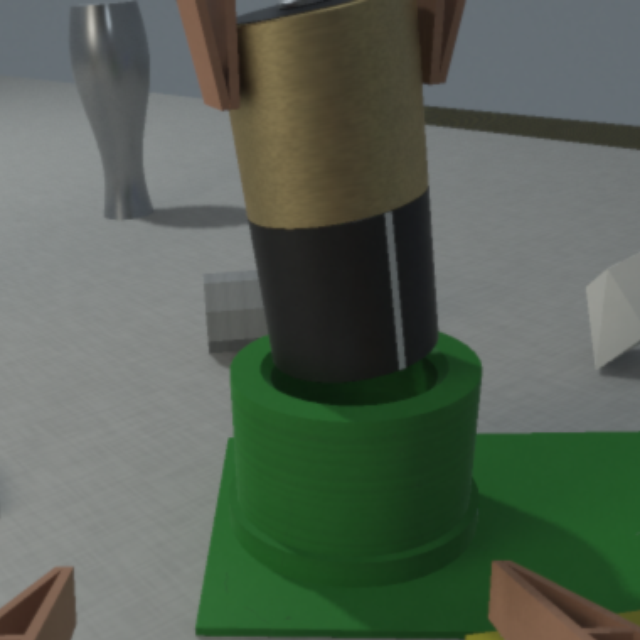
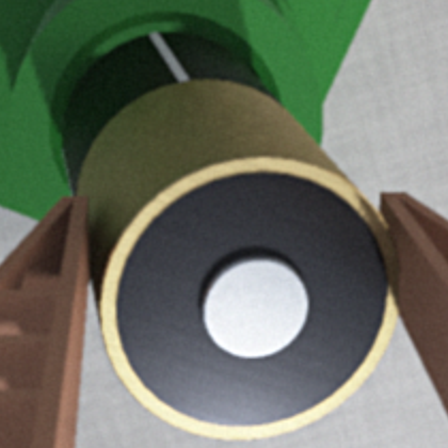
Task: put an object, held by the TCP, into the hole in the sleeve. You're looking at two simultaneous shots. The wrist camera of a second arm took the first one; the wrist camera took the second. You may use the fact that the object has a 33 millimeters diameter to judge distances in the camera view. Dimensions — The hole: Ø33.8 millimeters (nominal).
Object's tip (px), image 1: (354, 345)
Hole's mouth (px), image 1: (353, 364)
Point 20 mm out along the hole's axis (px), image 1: (354, 267)
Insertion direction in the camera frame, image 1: [0.07, 0.85, 0.52]
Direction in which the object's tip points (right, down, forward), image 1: [0.20, 0.83, 0.52]
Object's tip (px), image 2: (166, 133)
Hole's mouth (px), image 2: (166, 127)
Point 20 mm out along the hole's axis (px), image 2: (170, 164)
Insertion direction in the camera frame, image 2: [0.00, -0.23, 0.97]
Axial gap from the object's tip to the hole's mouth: 4.0 mm
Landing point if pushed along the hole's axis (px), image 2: (165, 126)
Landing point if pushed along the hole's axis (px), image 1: (353, 364)
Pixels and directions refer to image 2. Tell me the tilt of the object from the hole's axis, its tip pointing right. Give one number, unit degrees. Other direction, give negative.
-7
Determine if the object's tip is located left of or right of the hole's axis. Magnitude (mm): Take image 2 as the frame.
0.1 mm left
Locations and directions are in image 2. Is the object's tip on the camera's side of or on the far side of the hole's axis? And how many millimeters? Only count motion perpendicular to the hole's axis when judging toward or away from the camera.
0.1 mm to the camera's side
